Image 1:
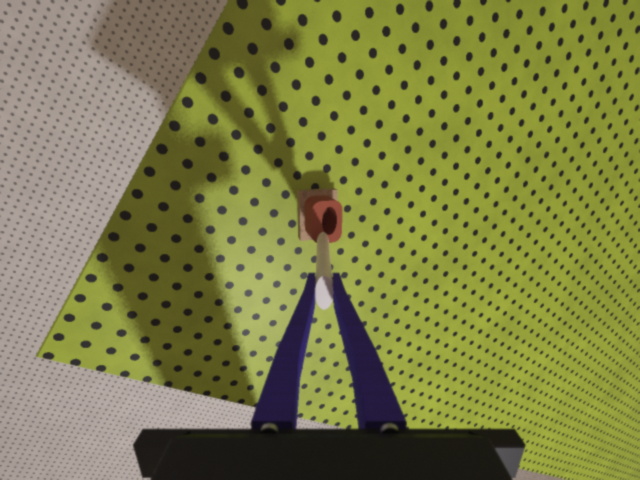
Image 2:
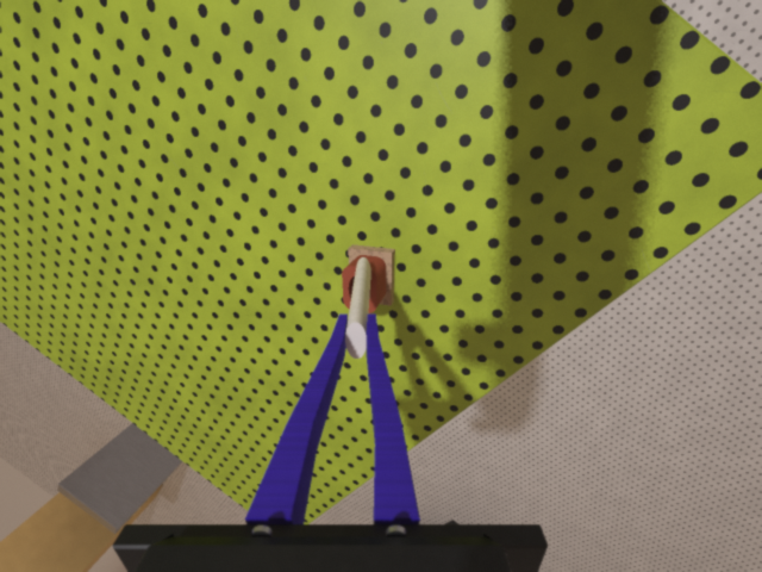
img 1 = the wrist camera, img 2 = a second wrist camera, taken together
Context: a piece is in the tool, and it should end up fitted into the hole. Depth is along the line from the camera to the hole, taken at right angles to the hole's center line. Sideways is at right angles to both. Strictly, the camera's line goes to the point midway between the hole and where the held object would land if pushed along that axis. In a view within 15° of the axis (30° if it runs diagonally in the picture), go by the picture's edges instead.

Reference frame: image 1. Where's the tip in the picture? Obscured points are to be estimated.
(322, 244)
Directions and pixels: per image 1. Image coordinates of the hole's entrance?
(329, 221)
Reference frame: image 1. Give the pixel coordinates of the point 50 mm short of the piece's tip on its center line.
(323, 266)
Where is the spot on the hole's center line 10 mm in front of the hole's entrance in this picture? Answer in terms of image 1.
(333, 224)
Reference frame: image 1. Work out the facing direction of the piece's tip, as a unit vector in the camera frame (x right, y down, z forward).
[0.00, -0.32, 0.95]
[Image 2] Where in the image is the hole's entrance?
(356, 291)
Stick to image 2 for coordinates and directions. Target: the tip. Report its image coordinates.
(363, 271)
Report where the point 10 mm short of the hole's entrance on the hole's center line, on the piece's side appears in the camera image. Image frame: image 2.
(352, 296)
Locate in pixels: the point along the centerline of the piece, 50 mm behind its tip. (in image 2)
(360, 304)
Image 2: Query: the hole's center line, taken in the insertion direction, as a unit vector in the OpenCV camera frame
[0.30, -0.41, 0.86]
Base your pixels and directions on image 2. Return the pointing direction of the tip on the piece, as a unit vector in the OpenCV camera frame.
[0.00, -0.45, 0.90]
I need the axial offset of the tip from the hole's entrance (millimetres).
5.1 mm
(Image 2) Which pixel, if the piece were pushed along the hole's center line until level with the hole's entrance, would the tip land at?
(365, 269)
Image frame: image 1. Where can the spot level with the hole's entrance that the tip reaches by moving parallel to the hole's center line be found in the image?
(321, 242)
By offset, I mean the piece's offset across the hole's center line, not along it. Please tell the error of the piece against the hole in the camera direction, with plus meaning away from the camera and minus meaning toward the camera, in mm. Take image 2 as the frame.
-20.7 mm
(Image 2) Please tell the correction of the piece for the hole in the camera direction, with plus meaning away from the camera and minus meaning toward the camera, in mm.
+20.7 mm
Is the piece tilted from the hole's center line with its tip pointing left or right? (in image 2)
left
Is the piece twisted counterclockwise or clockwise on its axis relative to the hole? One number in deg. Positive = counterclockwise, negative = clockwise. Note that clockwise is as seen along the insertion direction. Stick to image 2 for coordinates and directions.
0
